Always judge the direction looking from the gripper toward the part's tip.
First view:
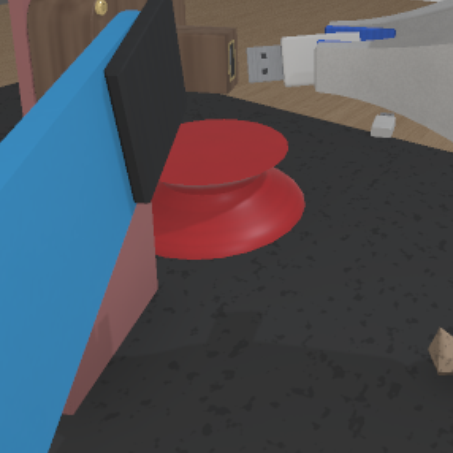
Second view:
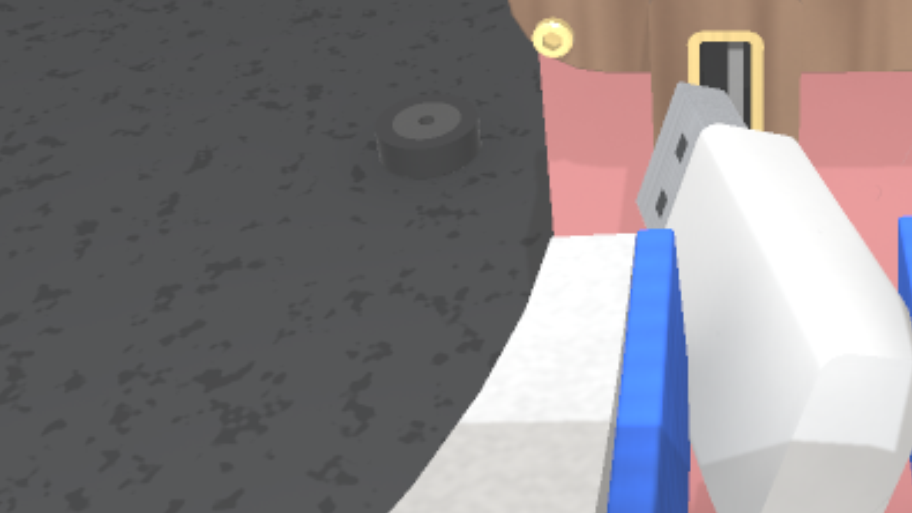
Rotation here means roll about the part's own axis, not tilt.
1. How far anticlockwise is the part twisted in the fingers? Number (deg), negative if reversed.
-24
